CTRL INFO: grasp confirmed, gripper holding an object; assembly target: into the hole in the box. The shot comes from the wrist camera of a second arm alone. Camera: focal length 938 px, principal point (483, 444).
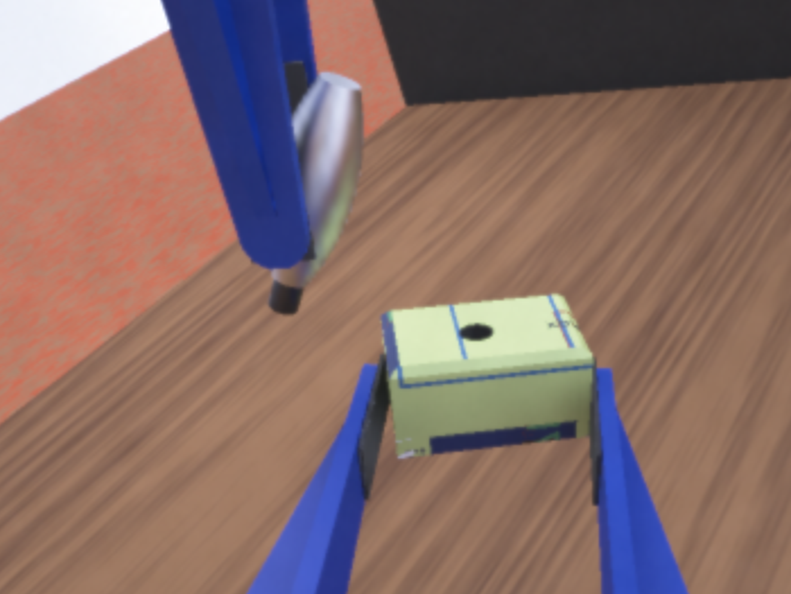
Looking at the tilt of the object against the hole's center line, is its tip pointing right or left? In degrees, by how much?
21° left
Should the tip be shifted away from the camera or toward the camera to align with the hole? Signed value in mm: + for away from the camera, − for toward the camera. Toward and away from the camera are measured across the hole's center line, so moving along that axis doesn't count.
-6
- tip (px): (282, 307)
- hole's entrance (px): (476, 332)
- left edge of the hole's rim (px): (460, 333)
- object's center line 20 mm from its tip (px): (312, 188)
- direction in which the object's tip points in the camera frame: [-0.33, 0.78, 0.53]
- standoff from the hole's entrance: 4 mm
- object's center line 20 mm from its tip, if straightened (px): (261, 182)
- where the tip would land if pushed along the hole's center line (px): (286, 330)
